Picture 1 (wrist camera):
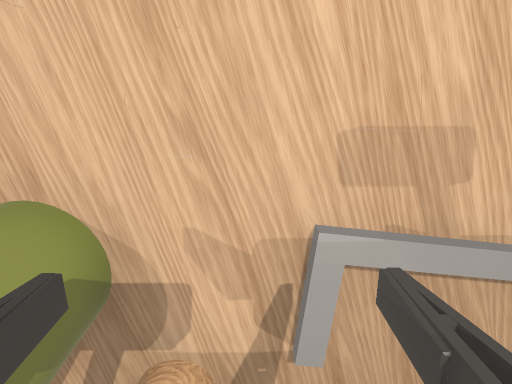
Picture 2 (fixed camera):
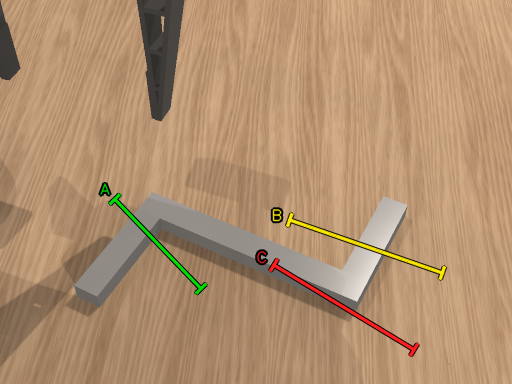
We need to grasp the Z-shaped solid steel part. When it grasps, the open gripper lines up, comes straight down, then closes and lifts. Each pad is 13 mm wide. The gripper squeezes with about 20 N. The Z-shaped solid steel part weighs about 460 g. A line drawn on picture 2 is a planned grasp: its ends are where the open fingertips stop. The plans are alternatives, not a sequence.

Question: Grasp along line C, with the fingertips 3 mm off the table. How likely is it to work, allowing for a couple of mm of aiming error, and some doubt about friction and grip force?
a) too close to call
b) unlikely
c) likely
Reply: b

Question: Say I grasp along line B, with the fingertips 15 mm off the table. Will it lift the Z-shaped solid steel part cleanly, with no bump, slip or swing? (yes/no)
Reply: no
